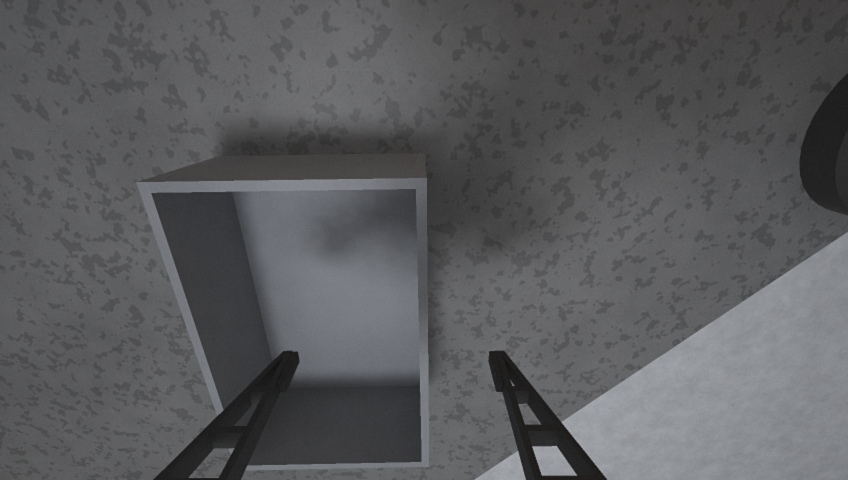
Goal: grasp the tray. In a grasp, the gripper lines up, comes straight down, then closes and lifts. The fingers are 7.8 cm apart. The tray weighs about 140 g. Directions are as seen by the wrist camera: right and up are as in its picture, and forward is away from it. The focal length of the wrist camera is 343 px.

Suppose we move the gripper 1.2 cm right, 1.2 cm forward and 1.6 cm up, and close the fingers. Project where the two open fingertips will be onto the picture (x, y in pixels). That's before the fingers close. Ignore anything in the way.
(336, 310) and (510, 310)

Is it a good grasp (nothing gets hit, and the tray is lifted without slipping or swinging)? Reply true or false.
true

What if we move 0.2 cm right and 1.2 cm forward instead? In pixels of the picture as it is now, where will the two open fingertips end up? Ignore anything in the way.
(314, 346) and (488, 346)

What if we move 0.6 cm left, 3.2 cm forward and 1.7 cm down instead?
(310, 367) and (465, 367)

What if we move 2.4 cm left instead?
(240, 356) and (430, 355)

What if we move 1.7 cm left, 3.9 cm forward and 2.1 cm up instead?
(294, 291) and (442, 291)

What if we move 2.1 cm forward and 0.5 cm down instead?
(315, 351) and (480, 351)
